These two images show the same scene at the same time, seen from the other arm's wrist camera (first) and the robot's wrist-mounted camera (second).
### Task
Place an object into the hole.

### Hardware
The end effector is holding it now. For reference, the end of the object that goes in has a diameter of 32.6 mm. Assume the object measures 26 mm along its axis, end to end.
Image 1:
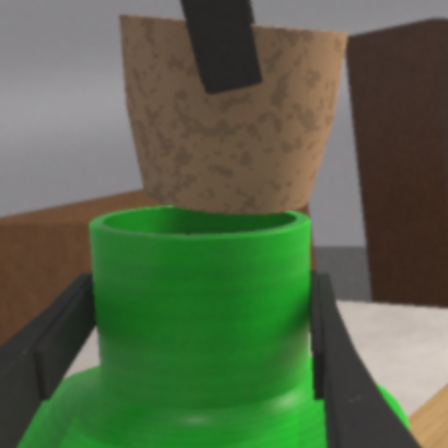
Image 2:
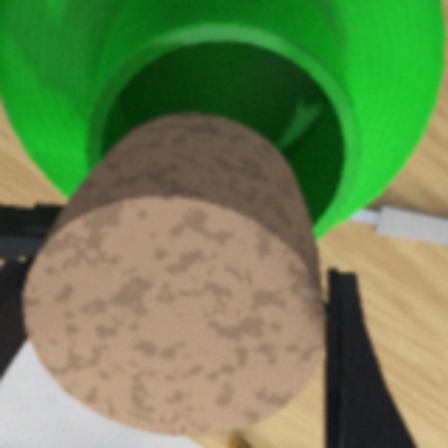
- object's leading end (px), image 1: (227,193)
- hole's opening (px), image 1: (201,218)
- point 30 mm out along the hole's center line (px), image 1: (195,32)
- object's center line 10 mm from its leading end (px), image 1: (230,132)
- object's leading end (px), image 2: (199,205)
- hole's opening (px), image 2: (224,158)
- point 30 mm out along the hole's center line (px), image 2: (227,272)
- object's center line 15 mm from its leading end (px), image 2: (186,269)
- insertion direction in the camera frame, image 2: [-0.09, -0.54, 0.83]
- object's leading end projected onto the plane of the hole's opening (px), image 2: (199,189)
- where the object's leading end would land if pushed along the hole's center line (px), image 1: (228,221)
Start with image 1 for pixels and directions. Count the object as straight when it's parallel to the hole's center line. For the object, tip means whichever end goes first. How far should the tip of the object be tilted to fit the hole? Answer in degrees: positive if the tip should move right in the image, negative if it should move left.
+4°
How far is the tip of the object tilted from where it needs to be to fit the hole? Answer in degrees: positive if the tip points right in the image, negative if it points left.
-4°
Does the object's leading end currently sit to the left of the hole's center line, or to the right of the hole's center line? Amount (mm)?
right, 4.5 mm
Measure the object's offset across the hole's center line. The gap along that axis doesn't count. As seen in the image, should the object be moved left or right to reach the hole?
Left
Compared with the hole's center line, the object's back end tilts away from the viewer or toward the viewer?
toward
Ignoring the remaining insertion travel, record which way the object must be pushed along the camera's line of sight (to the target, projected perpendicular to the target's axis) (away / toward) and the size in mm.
Away, 3.8 mm
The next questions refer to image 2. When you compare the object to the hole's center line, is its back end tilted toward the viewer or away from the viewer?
away
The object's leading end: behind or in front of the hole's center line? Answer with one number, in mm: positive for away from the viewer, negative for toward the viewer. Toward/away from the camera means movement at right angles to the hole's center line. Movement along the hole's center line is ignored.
4.8
